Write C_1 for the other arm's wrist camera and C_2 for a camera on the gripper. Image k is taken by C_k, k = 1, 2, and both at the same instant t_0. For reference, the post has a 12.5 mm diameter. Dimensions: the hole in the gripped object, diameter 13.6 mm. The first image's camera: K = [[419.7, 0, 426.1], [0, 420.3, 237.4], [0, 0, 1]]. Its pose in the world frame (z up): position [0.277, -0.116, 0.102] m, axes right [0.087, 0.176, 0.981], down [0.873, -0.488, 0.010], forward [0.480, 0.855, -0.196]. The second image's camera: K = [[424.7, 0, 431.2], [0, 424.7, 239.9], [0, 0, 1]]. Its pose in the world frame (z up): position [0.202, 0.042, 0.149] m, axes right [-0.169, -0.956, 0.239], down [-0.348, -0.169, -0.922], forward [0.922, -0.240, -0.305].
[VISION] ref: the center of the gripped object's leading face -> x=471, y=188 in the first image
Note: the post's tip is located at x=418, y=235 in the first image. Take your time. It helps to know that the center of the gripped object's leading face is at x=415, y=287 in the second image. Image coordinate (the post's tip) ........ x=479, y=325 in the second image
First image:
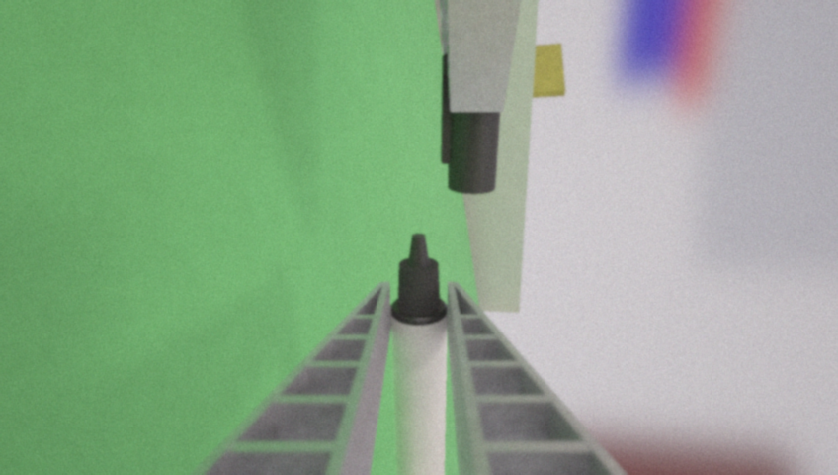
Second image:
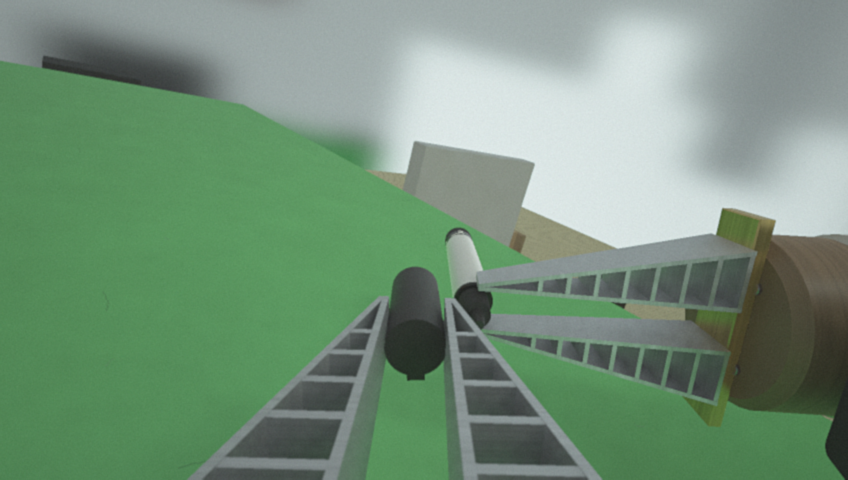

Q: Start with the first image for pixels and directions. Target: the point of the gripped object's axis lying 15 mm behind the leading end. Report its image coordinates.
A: x=473, y=140
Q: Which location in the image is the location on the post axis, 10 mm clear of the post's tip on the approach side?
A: x=418, y=199
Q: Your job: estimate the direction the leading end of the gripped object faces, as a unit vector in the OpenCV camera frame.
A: [0.00, 0.93, 0.36]
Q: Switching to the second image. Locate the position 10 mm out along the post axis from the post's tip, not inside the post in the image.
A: x=482, y=338
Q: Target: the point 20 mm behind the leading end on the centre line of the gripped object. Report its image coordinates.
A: x=415, y=313
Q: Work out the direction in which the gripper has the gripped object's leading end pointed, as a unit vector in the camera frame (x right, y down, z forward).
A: [-0.04, -0.26, 0.97]
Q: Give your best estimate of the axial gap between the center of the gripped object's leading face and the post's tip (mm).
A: 7.9 mm
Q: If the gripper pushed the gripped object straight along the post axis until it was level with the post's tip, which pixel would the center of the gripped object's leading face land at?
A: x=415, y=279
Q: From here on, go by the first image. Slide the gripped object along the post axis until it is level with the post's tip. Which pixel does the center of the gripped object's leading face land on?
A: x=470, y=211
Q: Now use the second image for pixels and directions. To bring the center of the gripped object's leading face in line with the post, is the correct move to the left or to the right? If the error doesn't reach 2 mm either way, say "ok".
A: right
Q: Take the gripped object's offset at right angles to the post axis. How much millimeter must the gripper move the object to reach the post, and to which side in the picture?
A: 21.1 mm to the right
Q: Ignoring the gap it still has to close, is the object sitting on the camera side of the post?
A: Yes
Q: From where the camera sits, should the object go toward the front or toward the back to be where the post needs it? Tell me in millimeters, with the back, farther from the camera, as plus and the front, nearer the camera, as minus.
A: +20.0 mm
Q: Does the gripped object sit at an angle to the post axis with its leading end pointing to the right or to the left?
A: left
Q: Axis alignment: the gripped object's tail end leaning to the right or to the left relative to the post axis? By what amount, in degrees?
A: right, 2°
